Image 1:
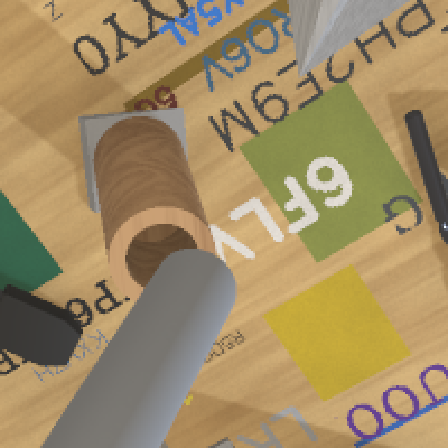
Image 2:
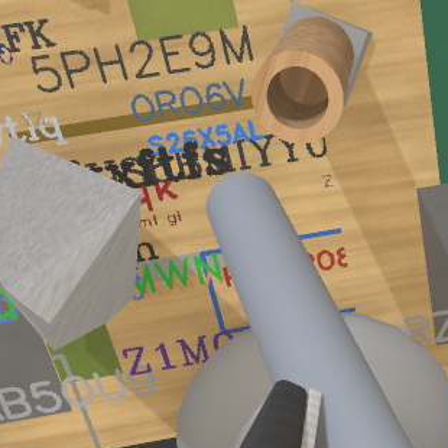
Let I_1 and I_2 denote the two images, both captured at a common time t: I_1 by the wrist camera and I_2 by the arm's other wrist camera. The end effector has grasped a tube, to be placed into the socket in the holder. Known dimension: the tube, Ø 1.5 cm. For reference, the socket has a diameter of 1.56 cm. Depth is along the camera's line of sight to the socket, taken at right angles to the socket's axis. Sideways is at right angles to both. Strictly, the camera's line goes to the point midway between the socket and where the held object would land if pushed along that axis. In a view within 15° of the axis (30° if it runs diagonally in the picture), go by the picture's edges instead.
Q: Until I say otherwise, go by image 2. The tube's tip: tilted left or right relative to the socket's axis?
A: left

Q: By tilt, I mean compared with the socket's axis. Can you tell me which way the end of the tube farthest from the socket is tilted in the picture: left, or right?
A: Right

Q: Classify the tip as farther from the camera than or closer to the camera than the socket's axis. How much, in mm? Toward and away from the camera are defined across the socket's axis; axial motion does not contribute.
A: 14.4 mm farther
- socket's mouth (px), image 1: [162, 258]
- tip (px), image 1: [195, 287]
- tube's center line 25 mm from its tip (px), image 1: [157, 352]
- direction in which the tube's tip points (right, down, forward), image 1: [0.32, -0.51, 0.80]
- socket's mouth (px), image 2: [297, 98]
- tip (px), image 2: [241, 205]
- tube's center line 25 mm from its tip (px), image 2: [268, 263]
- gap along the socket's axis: 47.3 mm
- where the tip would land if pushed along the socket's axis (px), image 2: [270, 146]
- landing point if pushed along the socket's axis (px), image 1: [169, 193]
